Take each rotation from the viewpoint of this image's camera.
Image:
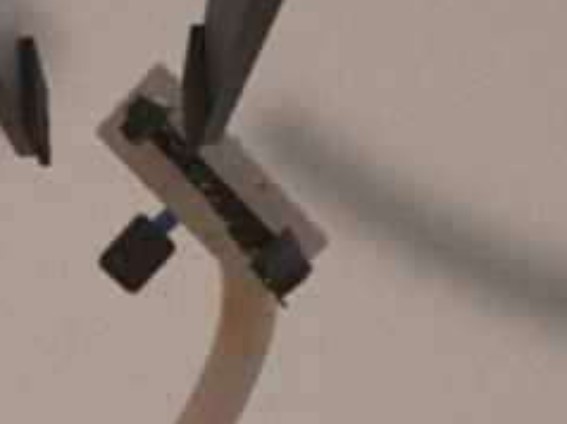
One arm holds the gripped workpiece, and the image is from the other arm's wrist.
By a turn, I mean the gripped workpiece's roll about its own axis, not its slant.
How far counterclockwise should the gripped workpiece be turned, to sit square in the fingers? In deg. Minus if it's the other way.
10
